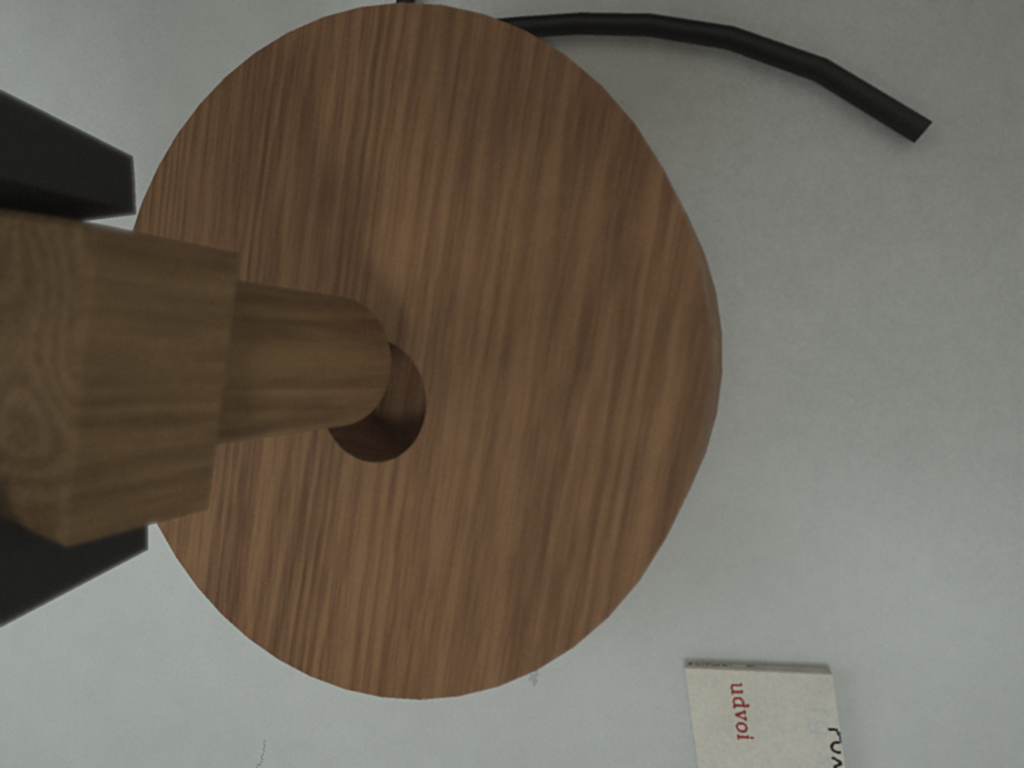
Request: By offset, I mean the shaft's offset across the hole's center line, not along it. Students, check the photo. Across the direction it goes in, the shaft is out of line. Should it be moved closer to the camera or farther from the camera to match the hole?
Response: Farther

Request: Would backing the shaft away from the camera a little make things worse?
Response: No

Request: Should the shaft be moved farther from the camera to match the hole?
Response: Yes

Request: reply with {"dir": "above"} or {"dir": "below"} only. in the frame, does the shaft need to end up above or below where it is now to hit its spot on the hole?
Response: {"dir": "below"}

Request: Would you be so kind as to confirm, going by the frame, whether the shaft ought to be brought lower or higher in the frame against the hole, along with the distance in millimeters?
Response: Lower, 6.3 mm
